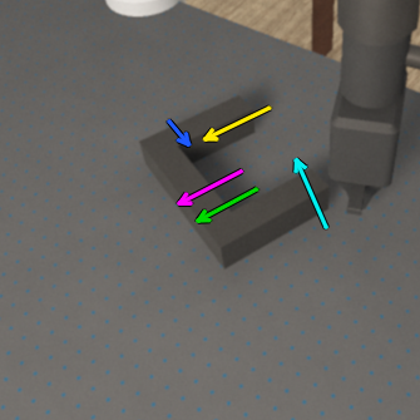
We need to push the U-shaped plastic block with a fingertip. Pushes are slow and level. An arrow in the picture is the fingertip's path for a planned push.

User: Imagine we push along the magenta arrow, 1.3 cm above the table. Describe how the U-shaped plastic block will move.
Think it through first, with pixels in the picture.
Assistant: The push goes from (241, 171) to (179, 203).
In the picture, it goes mostly left.
The center of mass is at (220, 180).
The push's line passes through the center of mass.
Pushing left, through the center of mass, slides it with almost no turn.
Answer: It slides along with almost no turn.
